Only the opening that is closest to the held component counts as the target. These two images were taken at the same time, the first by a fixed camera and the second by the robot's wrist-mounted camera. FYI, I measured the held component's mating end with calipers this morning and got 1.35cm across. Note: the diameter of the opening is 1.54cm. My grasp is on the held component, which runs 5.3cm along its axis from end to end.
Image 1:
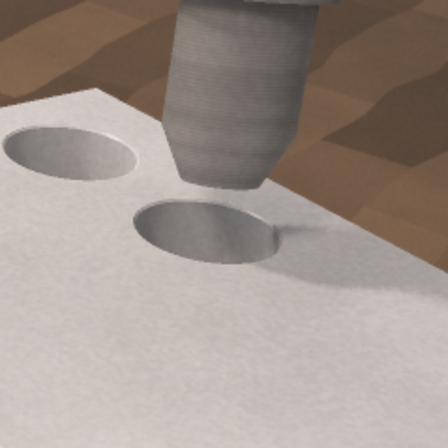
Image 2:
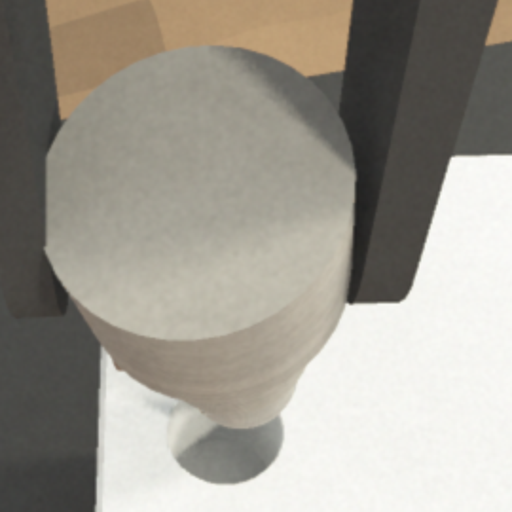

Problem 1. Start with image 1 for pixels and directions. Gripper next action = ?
Swing the held component's upper end 3° right and 13° to the near side, pivoting on its leading end. Move the held component 4 mm to the far side. Then slide it straight in.
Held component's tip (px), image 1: [219, 181]
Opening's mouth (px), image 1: [207, 230]
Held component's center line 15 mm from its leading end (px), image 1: [243, 34]
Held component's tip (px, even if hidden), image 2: [246, 388]
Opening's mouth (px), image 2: [224, 430]
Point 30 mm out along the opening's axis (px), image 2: [232, 306]
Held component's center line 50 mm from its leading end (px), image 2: [195, 204]
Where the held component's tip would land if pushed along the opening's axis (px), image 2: [243, 414]
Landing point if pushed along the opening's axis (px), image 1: [206, 244]
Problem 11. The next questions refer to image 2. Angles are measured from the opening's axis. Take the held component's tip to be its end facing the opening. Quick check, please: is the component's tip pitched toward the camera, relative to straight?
No
